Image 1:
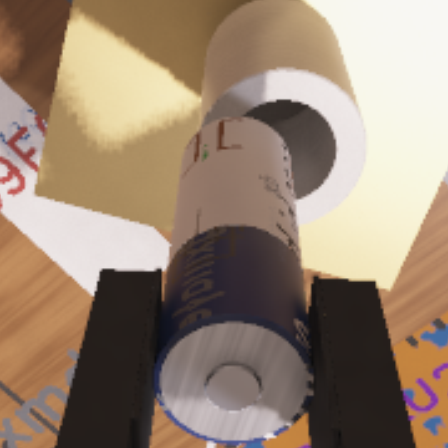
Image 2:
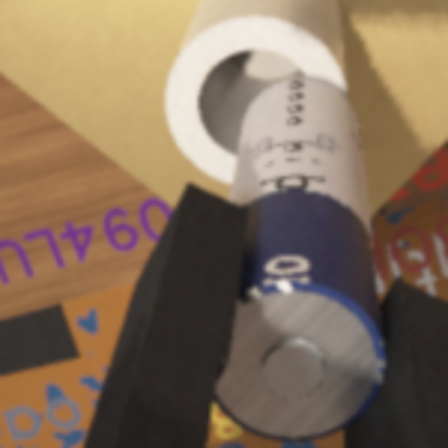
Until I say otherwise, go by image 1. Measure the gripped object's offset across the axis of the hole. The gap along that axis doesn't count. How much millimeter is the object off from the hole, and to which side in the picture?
8.8 mm to the left
